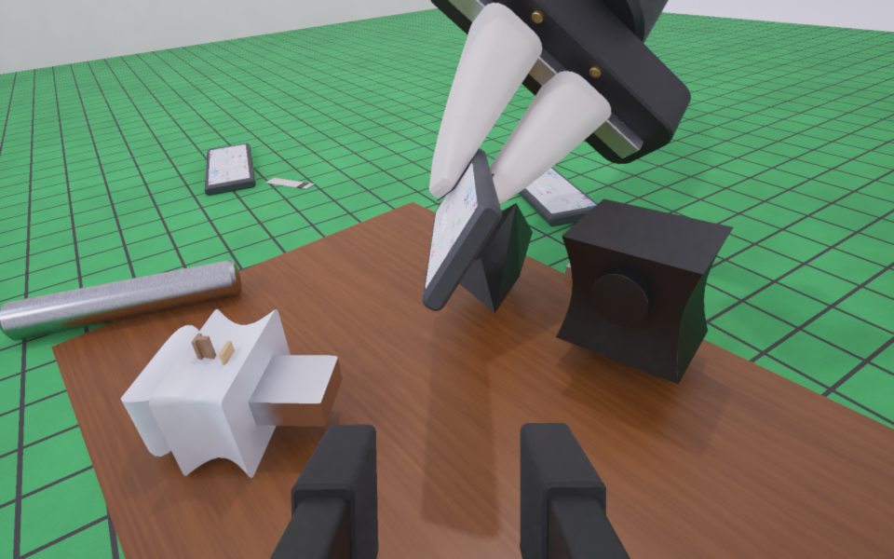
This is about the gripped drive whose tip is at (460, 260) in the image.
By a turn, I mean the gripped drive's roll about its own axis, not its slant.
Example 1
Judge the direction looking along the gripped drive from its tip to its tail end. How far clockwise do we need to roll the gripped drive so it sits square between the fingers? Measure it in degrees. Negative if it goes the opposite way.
8.8

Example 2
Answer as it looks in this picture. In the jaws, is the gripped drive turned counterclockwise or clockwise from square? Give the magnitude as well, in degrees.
counterclockwise, 8.8°

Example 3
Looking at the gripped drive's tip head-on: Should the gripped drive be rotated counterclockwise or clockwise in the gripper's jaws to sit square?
clockwise
